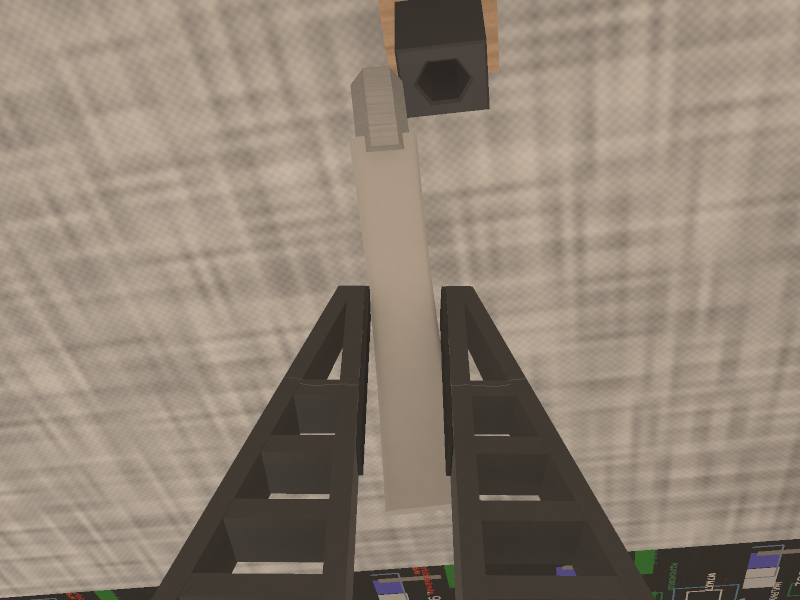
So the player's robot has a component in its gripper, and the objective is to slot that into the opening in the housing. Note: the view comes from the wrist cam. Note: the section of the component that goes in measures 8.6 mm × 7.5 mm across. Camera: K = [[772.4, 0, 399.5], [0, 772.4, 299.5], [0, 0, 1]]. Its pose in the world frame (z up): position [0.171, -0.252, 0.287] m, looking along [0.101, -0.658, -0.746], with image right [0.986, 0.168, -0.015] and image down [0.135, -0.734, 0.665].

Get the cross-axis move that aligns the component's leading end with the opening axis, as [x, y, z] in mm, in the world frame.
[11.3, 0.8, -0.4]
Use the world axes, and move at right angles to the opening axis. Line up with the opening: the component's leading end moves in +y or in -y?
+y
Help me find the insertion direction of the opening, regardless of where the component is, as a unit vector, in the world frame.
[-0.04, 0.14, -0.99]
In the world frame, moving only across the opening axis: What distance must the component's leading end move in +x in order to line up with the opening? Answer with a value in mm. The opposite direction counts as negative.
11.3
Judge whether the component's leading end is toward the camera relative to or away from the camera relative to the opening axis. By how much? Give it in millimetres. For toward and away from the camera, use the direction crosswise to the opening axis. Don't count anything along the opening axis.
Toward, 1.4 mm
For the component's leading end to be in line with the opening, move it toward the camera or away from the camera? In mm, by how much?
Away, 1.4 mm
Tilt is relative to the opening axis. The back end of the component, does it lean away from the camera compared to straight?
Yes
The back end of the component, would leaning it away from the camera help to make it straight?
No
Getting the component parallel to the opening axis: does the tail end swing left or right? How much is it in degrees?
Left, 5 deg
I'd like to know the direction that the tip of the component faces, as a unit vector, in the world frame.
[-0.19, 0.39, -0.90]
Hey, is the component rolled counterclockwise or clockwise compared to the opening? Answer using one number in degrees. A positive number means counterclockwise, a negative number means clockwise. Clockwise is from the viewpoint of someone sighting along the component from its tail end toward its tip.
-7
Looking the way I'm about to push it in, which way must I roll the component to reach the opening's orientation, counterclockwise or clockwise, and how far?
Counterclockwise, 7°.
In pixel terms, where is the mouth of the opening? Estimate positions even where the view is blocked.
(443, 82)
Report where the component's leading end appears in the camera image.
(376, 81)
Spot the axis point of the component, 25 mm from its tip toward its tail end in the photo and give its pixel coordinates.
(391, 212)
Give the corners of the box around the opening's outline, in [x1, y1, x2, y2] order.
[418, 60, 469, 102]
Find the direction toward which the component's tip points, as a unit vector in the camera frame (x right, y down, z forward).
[-0.11, -0.91, 0.39]
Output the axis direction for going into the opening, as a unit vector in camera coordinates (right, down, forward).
[0.00, -0.77, 0.64]
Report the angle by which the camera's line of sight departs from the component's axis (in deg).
51 deg
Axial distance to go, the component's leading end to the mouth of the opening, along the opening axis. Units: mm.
1.4 mm
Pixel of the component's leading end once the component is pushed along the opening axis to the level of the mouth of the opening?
(376, 76)
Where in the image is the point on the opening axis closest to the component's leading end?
(444, 86)
